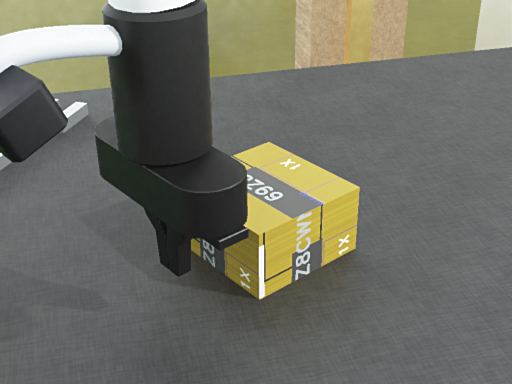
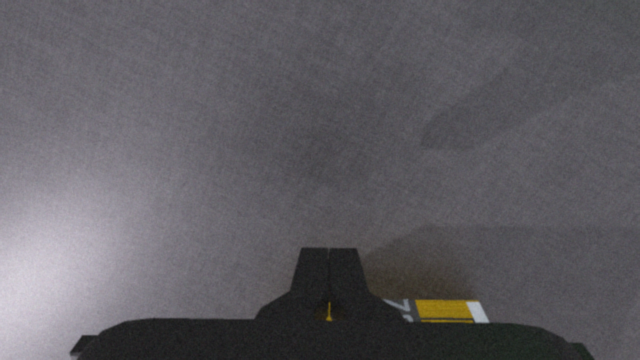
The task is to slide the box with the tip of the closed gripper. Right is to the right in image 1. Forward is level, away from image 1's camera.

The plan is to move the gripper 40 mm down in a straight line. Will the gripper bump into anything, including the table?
Yes.
